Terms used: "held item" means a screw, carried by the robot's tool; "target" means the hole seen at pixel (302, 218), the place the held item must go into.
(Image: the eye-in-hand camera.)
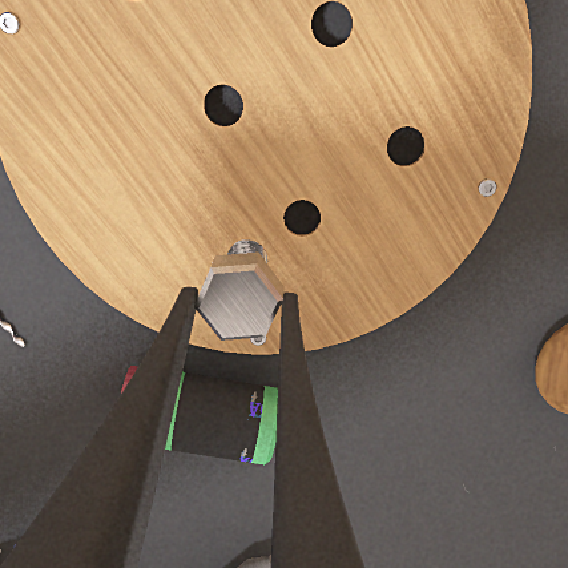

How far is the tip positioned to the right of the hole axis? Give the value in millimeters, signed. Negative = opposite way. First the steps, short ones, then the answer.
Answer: Tip at [247, 258], hole at [302, 218]
Gap along the axis ≈ 49.2 mm
Pushed straight in, it lands at [253, 218]
Its miss has a component of 48.6 px to the left
Scale that way ≈ 2.78 px/mm
Offset = 48.6 / 2.78 = 17.5 mm
Answer: -17.5
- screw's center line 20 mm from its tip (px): [243, 280]
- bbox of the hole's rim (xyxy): [283, 199, 320, 236]
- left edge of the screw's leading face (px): [227, 258]
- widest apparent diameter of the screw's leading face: 40 px
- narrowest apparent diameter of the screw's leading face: 38 px
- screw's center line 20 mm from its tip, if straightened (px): [244, 280]
